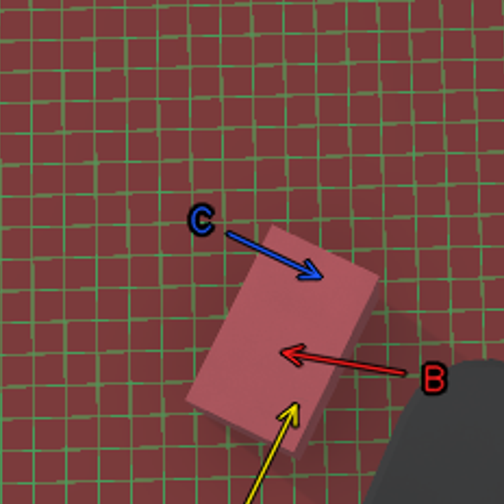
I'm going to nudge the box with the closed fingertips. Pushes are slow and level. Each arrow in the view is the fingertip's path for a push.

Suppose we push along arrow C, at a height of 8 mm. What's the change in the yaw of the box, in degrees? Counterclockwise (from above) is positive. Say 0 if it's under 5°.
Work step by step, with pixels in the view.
The push goes from (228, 233) to (319, 276).
In the view, it goes mostly right.
The center of mass is at (286, 346). Projected to the push's height, it's at (288, 351).
The push's line passes above the center of mass.
Pushing right, above the center of mass, turns it clockwise.
Answer: -16
